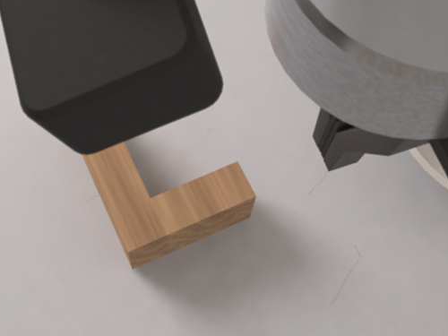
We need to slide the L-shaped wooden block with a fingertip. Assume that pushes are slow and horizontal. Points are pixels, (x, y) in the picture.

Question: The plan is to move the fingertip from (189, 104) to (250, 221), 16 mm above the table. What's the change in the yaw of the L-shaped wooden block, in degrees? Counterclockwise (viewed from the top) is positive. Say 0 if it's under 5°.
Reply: -35
